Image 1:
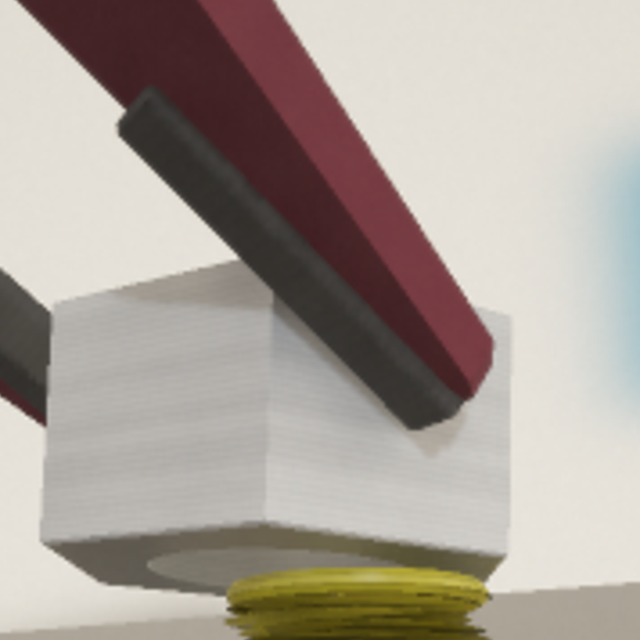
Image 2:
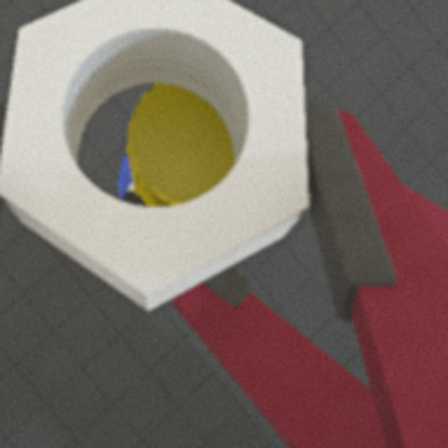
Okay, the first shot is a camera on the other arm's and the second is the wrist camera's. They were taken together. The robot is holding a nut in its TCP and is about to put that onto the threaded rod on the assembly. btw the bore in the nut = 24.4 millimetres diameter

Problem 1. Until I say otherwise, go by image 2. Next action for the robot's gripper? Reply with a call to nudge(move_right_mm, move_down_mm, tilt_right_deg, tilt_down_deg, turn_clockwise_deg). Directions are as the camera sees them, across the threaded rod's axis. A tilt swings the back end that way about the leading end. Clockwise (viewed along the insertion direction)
nudge(6.9, -3.6, -1, 2, 0)
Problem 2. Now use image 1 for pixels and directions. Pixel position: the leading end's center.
(282, 572)
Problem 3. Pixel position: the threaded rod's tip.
(357, 586)
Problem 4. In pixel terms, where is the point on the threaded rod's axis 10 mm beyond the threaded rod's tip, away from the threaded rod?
(356, 474)
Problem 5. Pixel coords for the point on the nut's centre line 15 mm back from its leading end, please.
(287, 412)
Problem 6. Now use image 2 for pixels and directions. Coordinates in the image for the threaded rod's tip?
(199, 136)
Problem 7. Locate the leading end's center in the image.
(155, 156)
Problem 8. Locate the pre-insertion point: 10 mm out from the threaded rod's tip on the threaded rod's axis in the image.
(202, 117)
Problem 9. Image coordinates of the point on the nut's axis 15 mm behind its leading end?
(155, 125)
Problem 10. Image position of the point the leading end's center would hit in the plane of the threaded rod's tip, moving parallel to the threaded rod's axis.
(156, 159)
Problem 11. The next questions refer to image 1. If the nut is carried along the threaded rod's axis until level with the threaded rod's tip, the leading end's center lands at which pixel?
(282, 592)
